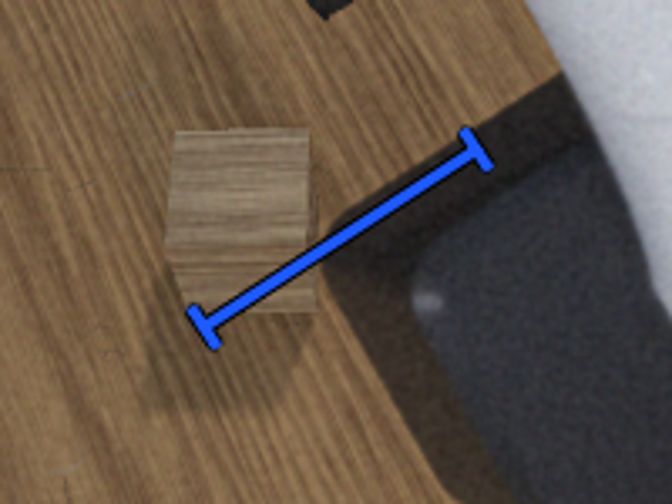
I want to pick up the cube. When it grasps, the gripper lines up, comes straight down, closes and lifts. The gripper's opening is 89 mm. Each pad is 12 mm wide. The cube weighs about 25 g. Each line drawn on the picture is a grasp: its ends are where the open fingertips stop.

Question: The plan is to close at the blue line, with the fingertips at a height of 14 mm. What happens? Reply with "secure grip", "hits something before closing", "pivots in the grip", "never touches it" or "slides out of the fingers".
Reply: slides out of the fingers
